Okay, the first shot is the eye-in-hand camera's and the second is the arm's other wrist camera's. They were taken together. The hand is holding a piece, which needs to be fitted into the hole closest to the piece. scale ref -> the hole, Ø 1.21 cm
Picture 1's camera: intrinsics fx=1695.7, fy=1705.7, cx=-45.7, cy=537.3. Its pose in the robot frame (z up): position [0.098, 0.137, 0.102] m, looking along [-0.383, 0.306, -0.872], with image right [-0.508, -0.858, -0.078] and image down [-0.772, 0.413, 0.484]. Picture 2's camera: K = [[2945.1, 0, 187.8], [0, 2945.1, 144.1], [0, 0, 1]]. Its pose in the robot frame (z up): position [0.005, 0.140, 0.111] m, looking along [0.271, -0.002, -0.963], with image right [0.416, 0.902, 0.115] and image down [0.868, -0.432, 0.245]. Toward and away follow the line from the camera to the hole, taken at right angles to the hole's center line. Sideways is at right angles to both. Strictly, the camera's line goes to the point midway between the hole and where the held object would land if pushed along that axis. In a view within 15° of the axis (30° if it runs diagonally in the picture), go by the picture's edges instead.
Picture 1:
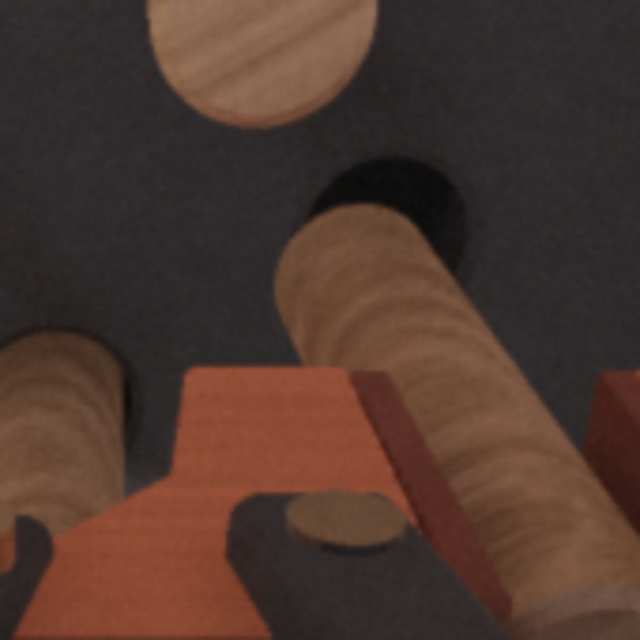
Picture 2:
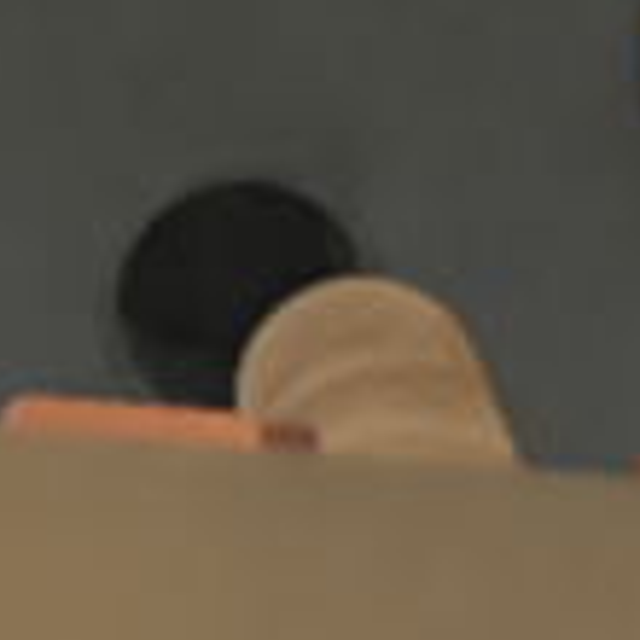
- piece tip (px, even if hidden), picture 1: (350, 276)
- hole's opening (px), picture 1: (387, 241)
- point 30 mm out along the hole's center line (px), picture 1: (461, 412)
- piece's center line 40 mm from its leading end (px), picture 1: (518, 567)
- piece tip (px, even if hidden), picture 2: (356, 389)
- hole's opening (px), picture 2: (244, 308)
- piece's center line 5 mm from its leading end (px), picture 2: (367, 426)
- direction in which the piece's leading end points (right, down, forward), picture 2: [-0.04, -0.24, 0.97]
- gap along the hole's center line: 9 mm
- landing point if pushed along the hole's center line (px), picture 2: (323, 326)
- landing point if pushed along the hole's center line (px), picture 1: (334, 232)

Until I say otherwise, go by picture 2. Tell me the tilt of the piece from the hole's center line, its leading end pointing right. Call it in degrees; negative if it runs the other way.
4

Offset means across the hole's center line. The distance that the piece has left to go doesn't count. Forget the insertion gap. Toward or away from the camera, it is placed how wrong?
Too far away from the camera

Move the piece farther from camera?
No

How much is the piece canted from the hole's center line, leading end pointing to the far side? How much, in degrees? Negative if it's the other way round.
2

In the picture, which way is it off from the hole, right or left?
right

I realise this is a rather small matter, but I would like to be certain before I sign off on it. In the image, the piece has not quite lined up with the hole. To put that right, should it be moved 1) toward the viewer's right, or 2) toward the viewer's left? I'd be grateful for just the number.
2

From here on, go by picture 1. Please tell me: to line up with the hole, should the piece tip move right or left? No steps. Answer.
right

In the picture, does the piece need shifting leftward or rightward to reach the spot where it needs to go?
It needs shifting rightward.
